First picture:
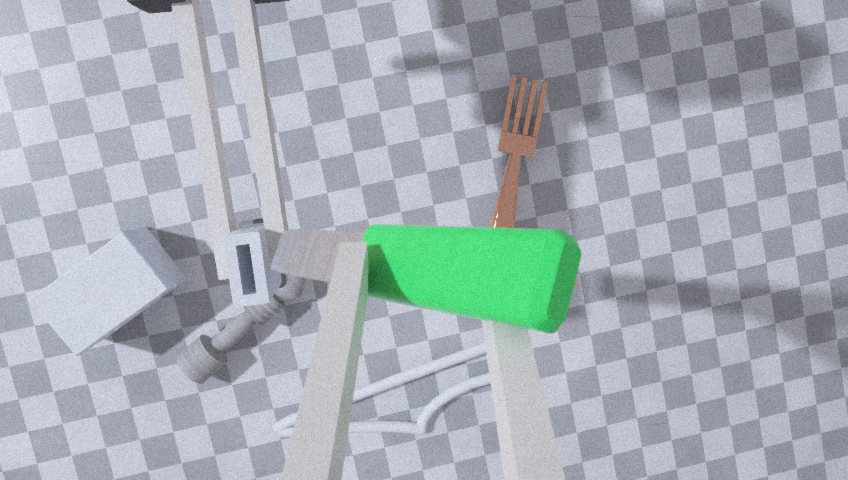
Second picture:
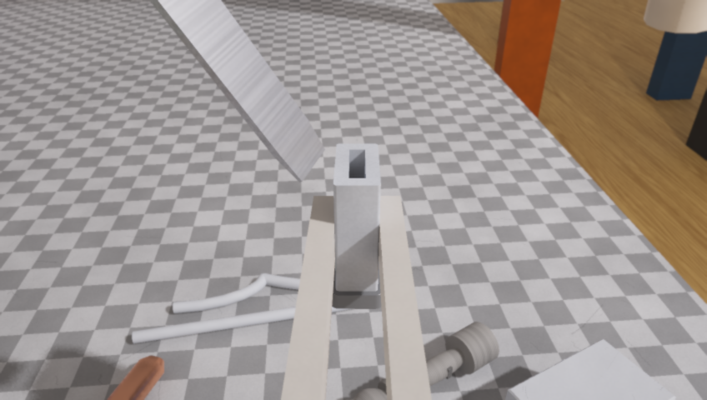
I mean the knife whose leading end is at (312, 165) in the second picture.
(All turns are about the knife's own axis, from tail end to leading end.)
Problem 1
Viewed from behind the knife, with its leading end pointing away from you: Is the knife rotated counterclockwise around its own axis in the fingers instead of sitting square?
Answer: No
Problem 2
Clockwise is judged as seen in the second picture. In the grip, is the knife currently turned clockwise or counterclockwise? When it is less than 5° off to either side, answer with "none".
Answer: Clockwise
